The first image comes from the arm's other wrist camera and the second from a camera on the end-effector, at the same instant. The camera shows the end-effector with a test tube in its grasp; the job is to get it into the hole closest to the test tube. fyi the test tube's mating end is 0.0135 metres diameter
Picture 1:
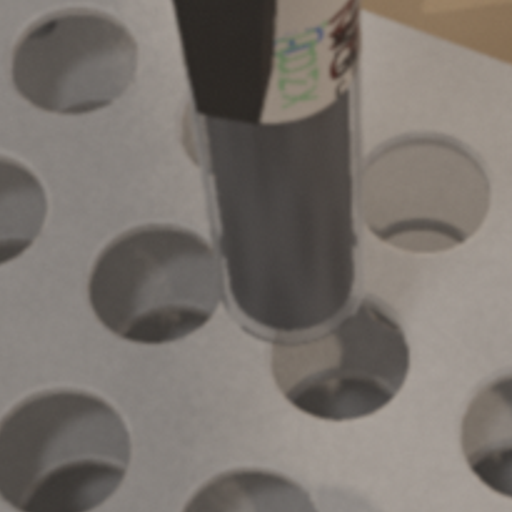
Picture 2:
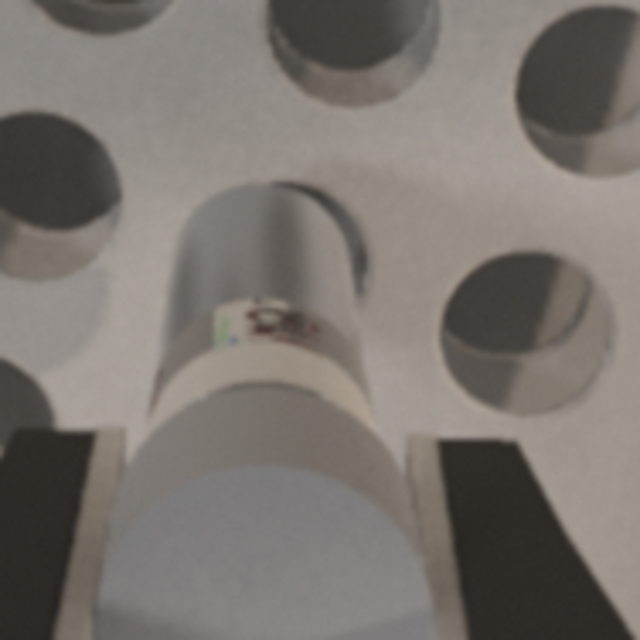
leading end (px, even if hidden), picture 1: (292, 284)
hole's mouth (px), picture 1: (340, 354)
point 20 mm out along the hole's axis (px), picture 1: (335, 254)
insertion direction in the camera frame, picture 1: [0.01, 0.44, 0.90]
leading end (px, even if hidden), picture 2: (259, 269)
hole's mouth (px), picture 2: (281, 267)
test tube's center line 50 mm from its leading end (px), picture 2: (262, 478)
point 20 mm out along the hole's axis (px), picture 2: (281, 332)
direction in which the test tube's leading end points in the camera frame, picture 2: [-0.01, -0.27, 0.96]
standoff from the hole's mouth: 16.3 mm
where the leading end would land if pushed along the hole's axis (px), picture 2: (261, 221)
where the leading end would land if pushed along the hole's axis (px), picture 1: (299, 364)
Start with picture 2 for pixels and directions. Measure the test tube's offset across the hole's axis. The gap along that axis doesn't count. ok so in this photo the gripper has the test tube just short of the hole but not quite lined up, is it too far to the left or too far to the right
too far to the left
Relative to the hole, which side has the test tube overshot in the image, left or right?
Left
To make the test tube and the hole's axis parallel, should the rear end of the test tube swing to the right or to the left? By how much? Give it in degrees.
left, 1°
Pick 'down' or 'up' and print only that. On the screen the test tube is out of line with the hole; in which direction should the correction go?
down
